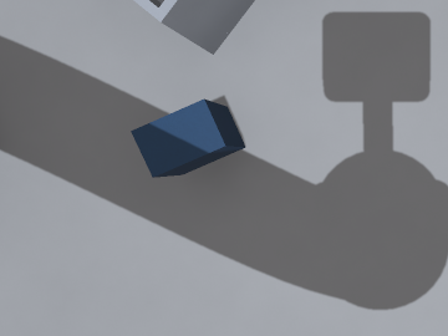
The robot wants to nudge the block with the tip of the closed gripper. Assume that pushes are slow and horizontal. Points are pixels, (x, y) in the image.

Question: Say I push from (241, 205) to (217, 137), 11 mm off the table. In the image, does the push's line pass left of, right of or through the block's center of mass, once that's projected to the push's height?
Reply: Right of it

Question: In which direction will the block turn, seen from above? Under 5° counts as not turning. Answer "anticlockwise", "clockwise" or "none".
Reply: anticlockwise
